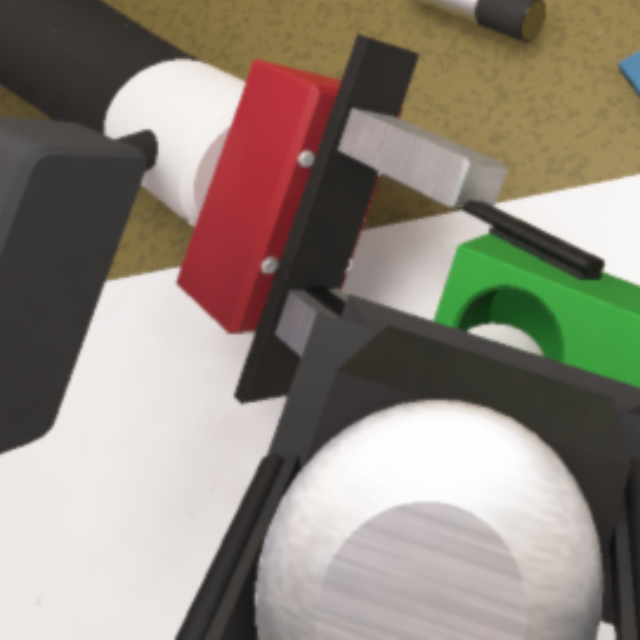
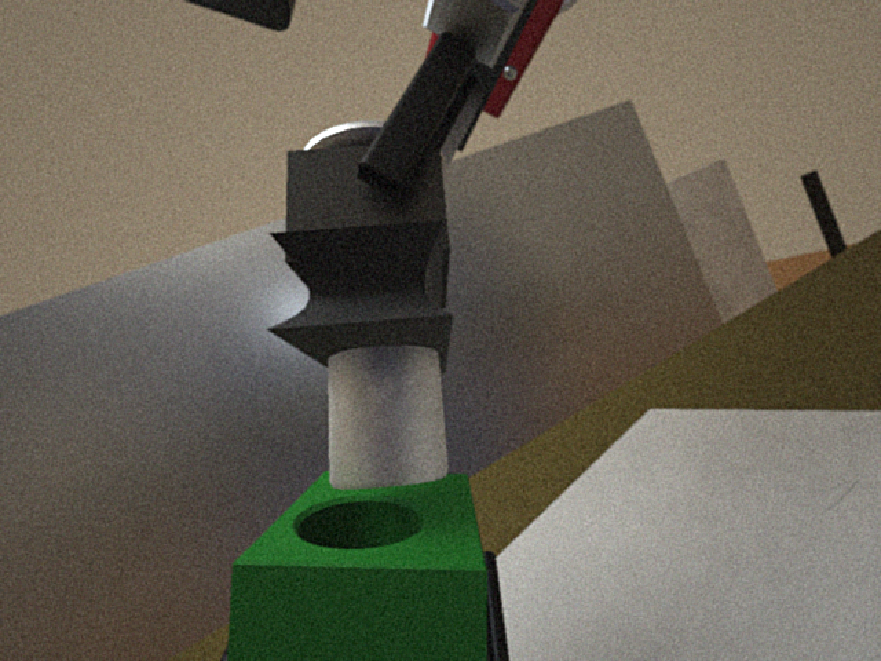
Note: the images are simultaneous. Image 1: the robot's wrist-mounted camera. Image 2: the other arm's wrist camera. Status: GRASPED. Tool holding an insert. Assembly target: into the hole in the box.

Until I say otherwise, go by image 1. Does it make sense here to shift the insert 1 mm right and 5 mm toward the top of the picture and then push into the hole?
No. Swing the insert's tail end 13° left and 2° toward the bottom of the picture, pivoting on its tip. Then make that move, and push it straight in.
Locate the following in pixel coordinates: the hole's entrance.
[506, 346]
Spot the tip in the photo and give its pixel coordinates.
[493, 382]
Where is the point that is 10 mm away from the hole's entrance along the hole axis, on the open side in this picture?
[491, 360]
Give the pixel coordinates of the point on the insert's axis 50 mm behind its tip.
[459, 491]
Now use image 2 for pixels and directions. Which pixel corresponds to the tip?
[390, 480]
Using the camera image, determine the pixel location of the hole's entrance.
[362, 517]
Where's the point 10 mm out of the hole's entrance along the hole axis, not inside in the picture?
[363, 466]
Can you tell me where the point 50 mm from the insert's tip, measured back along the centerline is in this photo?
[379, 257]
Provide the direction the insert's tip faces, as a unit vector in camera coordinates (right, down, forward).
[0.08, 0.96, -0.27]
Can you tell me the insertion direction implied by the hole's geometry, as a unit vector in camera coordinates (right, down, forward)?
[-0.02, 1.00, -0.07]
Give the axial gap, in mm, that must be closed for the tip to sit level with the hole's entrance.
7 mm
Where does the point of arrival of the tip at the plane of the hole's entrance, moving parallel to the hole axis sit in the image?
[389, 515]
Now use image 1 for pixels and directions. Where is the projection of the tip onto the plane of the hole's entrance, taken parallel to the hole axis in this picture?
[503, 372]
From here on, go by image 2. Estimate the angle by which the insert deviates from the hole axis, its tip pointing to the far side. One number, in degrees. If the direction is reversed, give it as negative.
-12
